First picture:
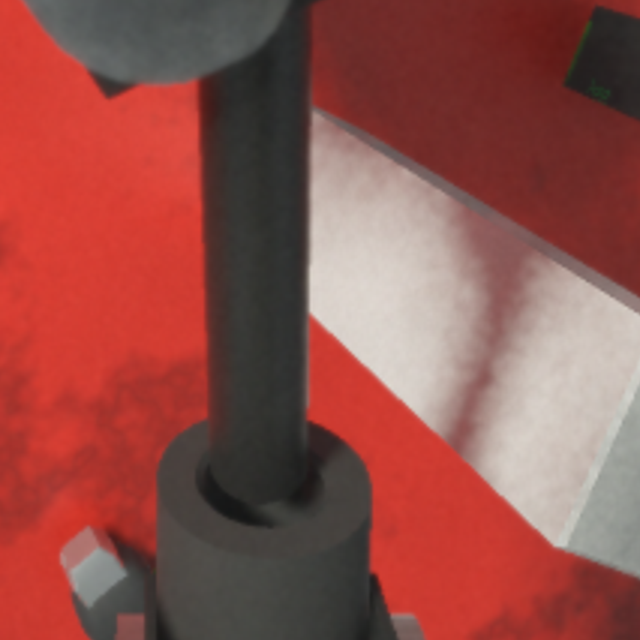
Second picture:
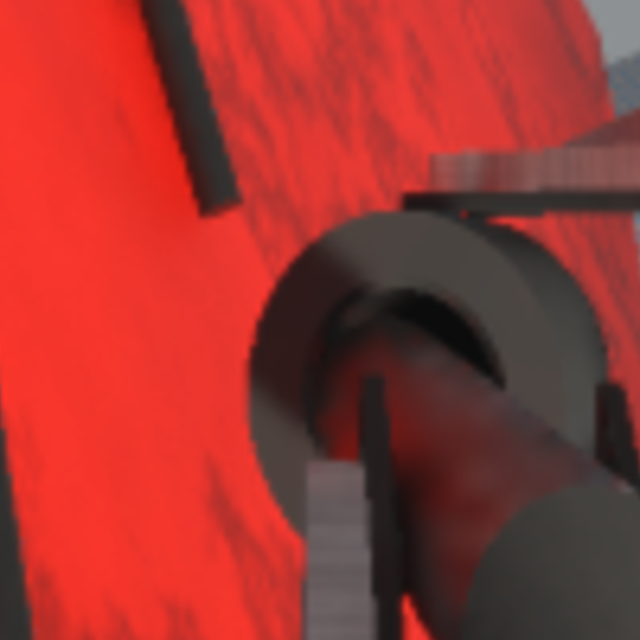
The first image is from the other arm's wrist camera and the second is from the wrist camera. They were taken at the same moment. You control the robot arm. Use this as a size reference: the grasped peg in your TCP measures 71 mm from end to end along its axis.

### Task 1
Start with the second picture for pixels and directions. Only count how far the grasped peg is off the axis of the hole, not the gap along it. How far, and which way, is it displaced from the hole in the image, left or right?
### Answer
0.7 mm left

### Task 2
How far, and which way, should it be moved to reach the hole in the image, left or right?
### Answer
0.7 mm right

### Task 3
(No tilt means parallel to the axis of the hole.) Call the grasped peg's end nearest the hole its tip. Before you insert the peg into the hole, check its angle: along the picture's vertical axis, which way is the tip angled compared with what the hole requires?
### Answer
Up

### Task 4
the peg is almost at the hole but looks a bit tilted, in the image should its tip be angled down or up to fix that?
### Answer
its tip should be angled down.

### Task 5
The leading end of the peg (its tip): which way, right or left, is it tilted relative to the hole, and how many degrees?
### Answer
Left, 14°

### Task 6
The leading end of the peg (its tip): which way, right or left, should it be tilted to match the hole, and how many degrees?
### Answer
Right, 14°

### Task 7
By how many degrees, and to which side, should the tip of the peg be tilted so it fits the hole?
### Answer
14° to the right
